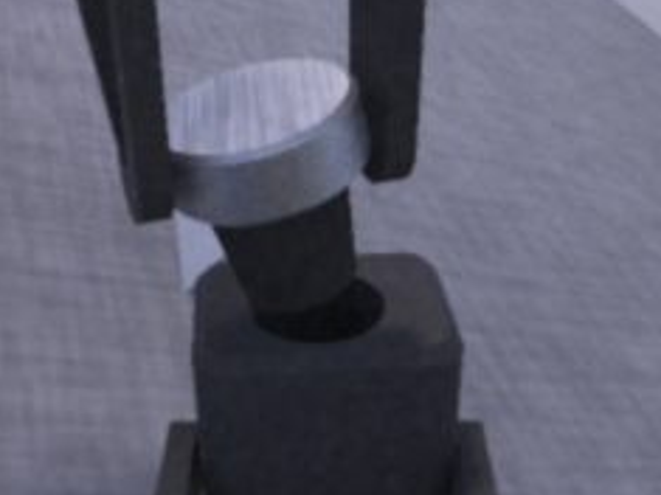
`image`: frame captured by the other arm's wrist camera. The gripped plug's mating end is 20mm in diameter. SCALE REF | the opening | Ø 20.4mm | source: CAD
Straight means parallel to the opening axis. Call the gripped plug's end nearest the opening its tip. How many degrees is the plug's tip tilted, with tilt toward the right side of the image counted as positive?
12.3°
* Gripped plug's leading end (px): (300,276)
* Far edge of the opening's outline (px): (316,270)
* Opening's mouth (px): (317,304)
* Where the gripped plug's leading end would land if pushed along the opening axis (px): (300,308)
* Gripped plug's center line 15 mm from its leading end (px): (274,187)

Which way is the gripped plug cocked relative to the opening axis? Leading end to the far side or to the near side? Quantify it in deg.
Far side, 4.1°
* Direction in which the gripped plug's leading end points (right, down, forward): [0.22, 0.79, 0.57]

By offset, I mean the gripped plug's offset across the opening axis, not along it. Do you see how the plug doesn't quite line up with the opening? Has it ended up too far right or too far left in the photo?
It's ended up too far left.

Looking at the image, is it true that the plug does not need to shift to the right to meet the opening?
No
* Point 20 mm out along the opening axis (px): (315,181)
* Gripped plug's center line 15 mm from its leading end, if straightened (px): (298,181)
